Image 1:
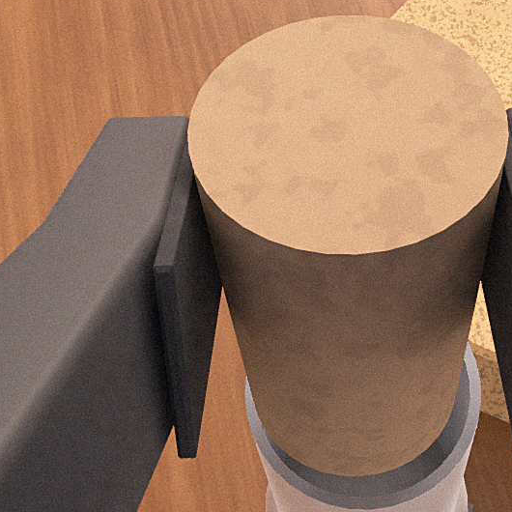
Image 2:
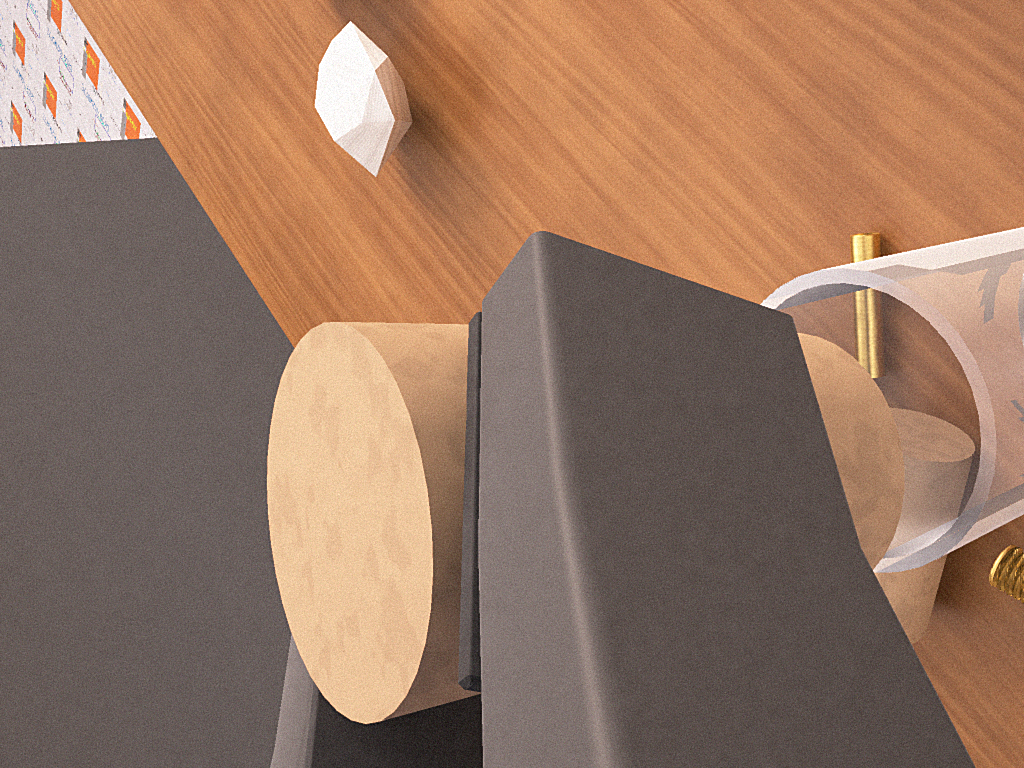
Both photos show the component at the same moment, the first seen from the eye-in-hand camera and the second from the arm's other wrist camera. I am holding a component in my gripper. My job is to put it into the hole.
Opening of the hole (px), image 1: (362, 387)
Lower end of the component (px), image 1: (353, 378)
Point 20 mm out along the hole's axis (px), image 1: (360, 328)
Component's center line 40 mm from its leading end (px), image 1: (348, 160)
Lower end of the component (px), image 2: (794, 464)
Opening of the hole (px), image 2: (847, 422)
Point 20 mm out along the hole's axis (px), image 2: (706, 472)
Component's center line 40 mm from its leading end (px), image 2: (401, 512)
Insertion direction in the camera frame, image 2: [0.78, -0.19, 0.59]
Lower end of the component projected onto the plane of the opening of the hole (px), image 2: (851, 443)
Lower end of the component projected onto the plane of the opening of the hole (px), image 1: (354, 401)
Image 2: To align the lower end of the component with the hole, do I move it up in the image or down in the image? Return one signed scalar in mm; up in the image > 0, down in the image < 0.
2
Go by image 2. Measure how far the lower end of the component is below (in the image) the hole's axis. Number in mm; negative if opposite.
2
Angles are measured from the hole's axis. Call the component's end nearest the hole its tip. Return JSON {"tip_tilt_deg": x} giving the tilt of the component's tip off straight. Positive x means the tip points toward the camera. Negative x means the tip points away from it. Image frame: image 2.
{"tip_tilt_deg": 2}
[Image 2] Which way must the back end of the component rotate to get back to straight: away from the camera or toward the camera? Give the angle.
Toward the camera, 2°
